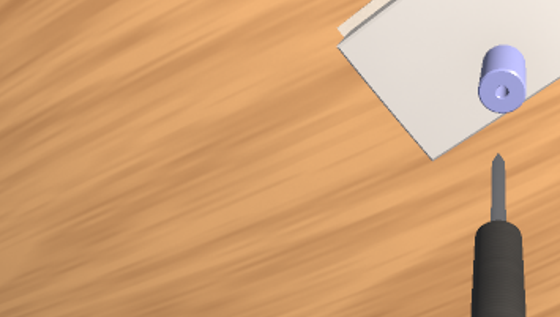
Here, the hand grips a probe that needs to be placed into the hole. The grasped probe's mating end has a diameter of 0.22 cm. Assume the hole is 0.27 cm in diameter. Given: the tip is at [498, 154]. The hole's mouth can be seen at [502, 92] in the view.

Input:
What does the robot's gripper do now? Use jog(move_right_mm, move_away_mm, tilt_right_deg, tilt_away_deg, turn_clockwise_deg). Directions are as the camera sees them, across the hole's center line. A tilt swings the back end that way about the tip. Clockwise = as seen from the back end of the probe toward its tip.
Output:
jog(-0.1, 0.0, -2, -1, 0)
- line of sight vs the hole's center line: 22°
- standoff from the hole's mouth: 27.9 mm
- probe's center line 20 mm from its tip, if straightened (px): [493, 219]
